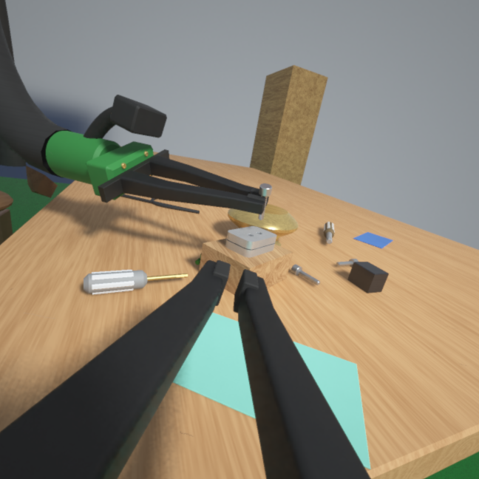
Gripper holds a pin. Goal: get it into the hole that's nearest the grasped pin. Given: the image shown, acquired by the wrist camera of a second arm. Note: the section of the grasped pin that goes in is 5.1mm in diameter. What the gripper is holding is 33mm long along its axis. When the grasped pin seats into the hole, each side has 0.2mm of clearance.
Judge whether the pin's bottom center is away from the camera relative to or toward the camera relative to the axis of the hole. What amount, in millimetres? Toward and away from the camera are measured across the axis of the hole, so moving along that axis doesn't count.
Can't tell exactly from this view: somewhere between 2.0 mm toward and 12.0 mm away. A closer look or another angle would help.
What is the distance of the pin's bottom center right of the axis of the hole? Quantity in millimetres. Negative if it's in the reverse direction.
-1.7
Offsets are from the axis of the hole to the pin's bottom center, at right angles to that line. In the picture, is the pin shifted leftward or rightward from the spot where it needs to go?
It's shifted leftward.
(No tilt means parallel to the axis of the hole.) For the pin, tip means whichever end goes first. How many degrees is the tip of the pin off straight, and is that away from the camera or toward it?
19°, away from the camera
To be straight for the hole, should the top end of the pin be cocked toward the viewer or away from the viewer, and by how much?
Away from the viewer, 19°
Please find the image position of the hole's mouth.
(259, 233)
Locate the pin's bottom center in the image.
(260, 219)
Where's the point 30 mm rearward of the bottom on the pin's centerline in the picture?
(265, 189)
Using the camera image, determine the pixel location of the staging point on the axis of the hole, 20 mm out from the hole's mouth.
(263, 212)
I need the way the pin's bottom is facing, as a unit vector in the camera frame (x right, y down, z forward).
[-0.10, 0.78, 0.62]
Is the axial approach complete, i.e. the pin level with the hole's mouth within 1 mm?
no
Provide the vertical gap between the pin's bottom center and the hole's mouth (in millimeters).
13.1 mm
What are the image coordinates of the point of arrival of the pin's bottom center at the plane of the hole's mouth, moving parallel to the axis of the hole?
(257, 232)
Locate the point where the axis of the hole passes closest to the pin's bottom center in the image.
(262, 219)
